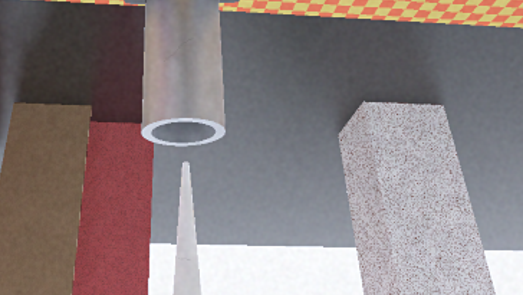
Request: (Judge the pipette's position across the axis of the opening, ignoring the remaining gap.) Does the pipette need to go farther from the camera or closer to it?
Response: Closer to the camera, by 17.5 mm.
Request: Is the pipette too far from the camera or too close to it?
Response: Too far from the camera, by 17.5 mm.
